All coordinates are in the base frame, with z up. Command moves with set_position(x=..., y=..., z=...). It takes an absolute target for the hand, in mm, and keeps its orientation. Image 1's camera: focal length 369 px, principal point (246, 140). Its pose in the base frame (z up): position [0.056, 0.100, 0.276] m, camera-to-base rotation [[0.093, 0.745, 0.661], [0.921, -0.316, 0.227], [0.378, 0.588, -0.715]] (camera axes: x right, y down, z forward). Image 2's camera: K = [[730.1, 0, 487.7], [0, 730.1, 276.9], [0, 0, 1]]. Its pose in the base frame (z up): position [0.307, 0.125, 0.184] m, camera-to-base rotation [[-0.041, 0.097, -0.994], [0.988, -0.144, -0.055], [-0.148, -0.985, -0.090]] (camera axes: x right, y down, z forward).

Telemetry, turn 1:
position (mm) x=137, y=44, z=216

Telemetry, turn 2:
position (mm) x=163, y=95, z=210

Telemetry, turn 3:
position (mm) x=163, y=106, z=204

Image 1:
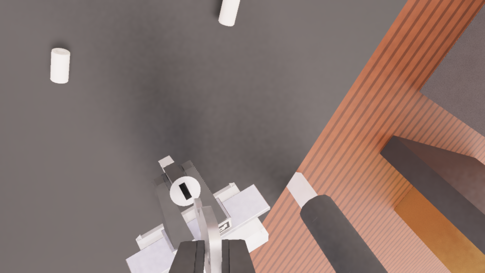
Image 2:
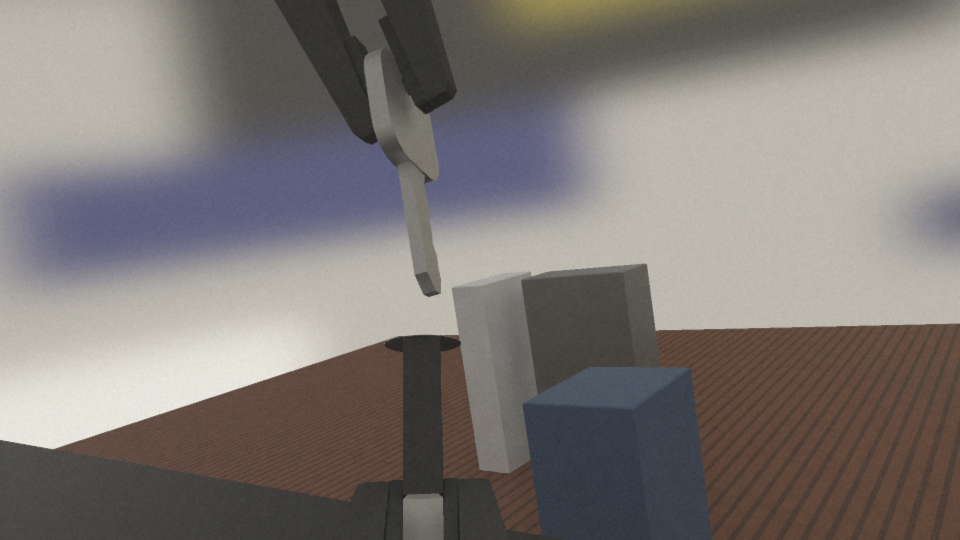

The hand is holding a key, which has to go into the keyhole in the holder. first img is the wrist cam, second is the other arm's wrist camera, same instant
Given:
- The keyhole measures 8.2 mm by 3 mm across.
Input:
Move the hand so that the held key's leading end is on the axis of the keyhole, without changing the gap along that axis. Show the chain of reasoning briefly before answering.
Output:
Now at x=163, y=106, z=204
Move by x=-2, y=-2, z=-1
x: 163 - 2 = 161
y: 106 - 2 = 104
z: 204 - 1 = 203
Answer: set_position(x=161, y=104, z=203)
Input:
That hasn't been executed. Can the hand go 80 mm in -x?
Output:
set_position(x=83, y=106, z=204)
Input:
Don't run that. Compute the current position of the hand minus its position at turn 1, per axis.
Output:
x=26, y=62, z=-12
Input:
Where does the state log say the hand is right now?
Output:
x=163, y=106, z=204
